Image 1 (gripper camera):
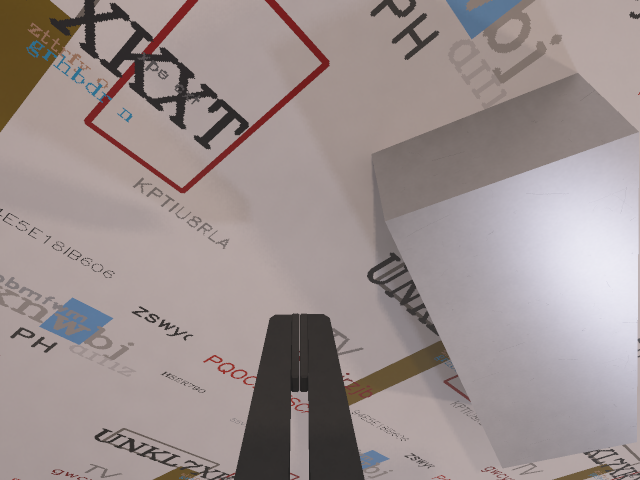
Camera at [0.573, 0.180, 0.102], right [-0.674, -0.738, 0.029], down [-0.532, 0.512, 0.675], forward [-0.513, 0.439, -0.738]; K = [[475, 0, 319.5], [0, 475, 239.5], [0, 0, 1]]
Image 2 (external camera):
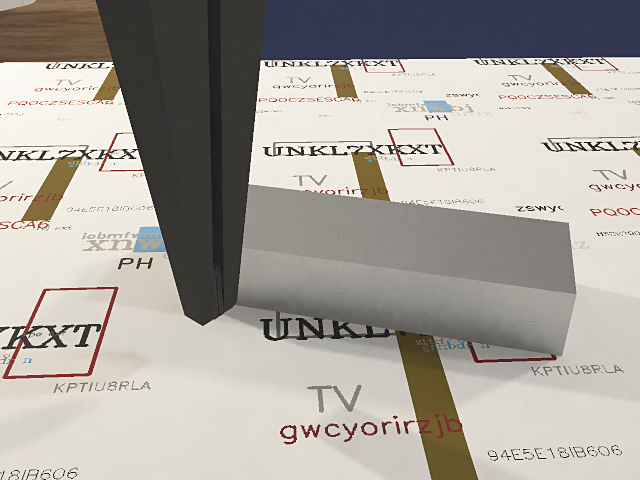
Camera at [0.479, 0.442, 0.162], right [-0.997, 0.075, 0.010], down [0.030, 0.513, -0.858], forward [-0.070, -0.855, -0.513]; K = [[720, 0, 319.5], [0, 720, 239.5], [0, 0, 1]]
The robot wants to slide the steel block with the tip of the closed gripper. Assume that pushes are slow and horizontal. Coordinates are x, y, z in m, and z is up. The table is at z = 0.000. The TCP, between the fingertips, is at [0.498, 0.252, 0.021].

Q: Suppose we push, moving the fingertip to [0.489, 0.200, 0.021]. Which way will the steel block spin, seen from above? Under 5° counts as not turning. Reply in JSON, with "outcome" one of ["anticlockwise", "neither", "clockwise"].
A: {"outcome": "clockwise"}

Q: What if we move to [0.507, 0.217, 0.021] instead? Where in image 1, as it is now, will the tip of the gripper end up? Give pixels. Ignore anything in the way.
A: [383, 236]

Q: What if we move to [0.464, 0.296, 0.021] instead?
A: [277, 419]

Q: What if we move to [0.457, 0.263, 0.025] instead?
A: [363, 401]
